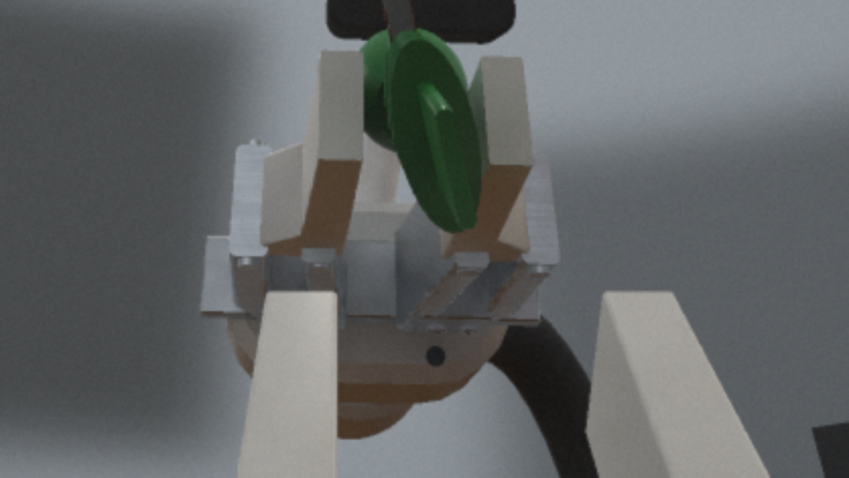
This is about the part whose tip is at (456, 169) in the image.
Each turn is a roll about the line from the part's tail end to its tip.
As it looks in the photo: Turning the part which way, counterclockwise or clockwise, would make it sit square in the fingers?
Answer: clockwise
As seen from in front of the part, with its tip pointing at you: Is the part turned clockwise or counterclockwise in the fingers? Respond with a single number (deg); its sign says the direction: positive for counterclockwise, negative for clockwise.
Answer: +15
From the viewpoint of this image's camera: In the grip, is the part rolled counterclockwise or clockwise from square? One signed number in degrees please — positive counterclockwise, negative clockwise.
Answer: +15
